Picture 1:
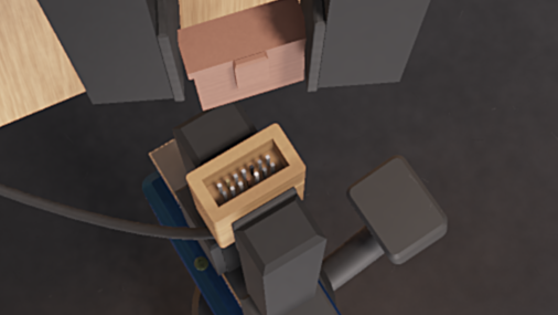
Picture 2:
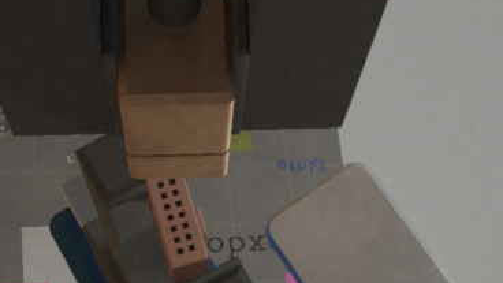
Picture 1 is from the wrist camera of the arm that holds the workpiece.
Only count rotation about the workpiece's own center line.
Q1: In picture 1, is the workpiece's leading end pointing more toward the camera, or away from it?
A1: away
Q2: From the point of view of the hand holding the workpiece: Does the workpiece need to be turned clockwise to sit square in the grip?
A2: yes
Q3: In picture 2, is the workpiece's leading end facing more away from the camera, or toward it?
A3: toward
